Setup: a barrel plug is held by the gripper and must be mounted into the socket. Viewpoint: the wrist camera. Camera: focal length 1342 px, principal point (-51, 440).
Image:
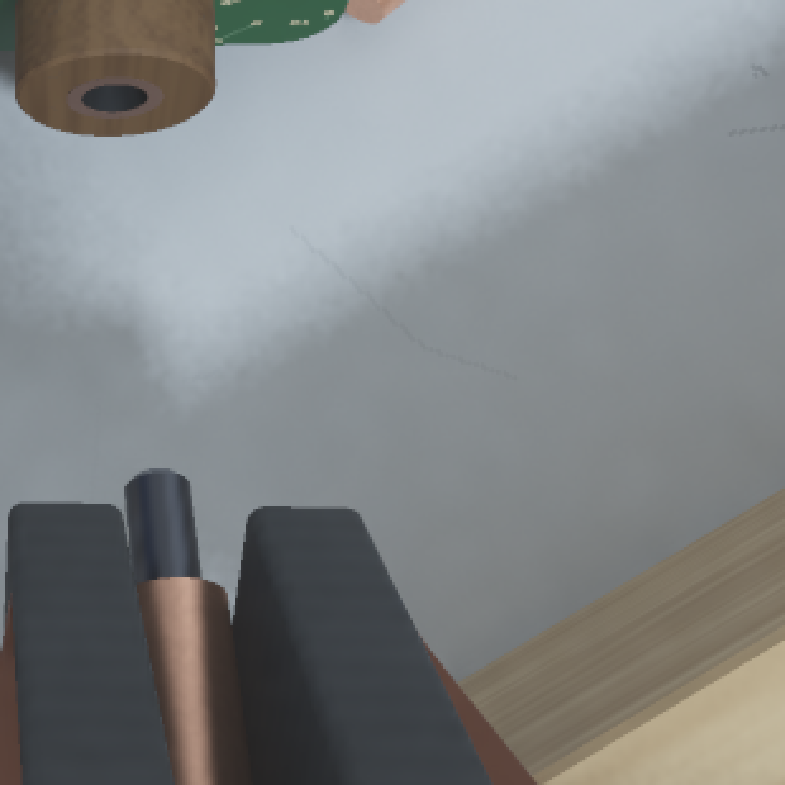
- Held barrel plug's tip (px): (156, 479)
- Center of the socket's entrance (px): (114, 98)
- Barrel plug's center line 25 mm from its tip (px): (188, 776)
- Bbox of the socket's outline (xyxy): [81, 83, 147, 112]
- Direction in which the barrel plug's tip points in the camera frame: [-0.02, -0.87, 0.50]
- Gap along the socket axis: 35.9 mm
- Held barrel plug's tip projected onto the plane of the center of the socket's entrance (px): (152, 76)

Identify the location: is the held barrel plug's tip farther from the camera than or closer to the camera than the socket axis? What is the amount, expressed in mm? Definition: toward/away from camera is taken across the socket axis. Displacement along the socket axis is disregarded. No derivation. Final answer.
Closer, 4.1 mm

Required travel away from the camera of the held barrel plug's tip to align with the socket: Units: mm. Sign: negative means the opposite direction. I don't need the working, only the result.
4.1

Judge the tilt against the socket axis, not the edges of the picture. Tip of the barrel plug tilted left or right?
Left

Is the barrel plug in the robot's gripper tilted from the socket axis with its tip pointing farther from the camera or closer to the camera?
Farther

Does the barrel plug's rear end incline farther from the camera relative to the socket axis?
No

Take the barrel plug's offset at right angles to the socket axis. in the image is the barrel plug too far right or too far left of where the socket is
too far right

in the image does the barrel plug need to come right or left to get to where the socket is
left
